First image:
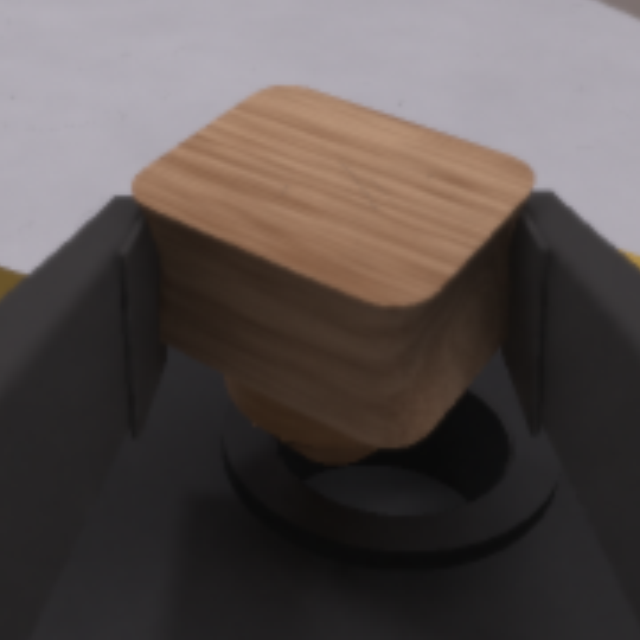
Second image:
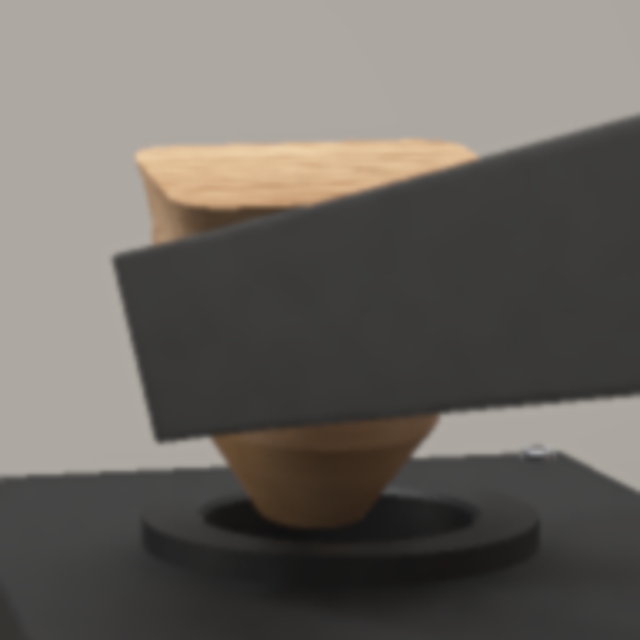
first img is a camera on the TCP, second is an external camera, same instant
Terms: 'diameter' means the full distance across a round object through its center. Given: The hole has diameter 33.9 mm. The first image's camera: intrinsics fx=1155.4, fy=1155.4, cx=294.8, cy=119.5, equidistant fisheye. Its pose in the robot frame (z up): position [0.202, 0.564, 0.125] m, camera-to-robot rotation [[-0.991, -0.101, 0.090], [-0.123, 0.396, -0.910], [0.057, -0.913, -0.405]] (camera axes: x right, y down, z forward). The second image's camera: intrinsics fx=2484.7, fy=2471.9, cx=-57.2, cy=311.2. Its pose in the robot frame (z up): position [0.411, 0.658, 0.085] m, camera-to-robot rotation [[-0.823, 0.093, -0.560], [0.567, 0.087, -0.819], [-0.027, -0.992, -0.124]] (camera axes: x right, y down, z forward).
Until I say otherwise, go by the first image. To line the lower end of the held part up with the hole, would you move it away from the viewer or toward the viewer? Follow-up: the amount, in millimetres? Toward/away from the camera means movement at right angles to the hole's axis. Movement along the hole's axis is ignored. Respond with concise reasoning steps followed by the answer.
The first image: bottom at (336, 430), hole at (394, 431)
The second image: bottom at (311, 509), hole at (338, 512)
Let g be the gap along the axis, d the offset away from the first image's camera, and s the offset to the right in the first image
s ≈ -8.2 mm
In the first image it looks -0.9 mm out along the axis: 0.78 g + 0.63 d + 0.02 s = -0.9
In the second image it looks -3.2 mm across the axis (right is positive): -0.69 d + 0.73 s = -3.2
Solving: g = 2.3 mm, d = -4.0 mm
Answer: Away, 4.0 mm

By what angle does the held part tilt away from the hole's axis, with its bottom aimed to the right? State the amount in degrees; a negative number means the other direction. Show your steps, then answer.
Bottom at (336, 430)
30 mm back along its center line: (334, 263)
If it were straight, that would be at (353, 246)
The difference has a component of 16.3 px to the left
At about 7.99 px/mm, that's 16.3 / 7.99 = 2.0 mm
Its back end leans asin(2.0 / 30) = 4° that way, so its bottom points to the right
Answer: 4

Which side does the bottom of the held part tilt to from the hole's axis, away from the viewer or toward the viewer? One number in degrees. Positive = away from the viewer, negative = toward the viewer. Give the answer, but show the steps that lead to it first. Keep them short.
Bottom at (336, 430)
30 mm back along its center line: (334, 263)
If it were straight, that would be at (353, 246)
The difference has a component of 16.3 px toward the viewer
At about 4.05 px/mm, that's 16.3 / 4.05 = 4.0 mm
Its back end leans asin(4.0 / 30) = 8° that way, so its bottom points away from the viewer
Answer: 8

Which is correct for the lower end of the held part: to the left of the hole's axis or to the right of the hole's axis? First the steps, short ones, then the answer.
Bottom at (336, 430), hole at (394, 431)
Gap along the axis ≈ 2.2 mm
Pushed straight in, it lands at (334, 442)
Its miss has a component of 57.5 px to the left
Scale that way ≈ 7.03 px/mm
Offset = 57.5 / 7.03 = 8.2 mm
Answer: Left
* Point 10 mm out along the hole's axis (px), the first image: (401, 376)
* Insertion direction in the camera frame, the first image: [-0.06, 0.91, 0.41]
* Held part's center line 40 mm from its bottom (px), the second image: (322, 191)
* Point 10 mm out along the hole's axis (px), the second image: (337, 434)
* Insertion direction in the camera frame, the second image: [0.03, 0.99, 0.12]
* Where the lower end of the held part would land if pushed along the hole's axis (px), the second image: (311, 526)
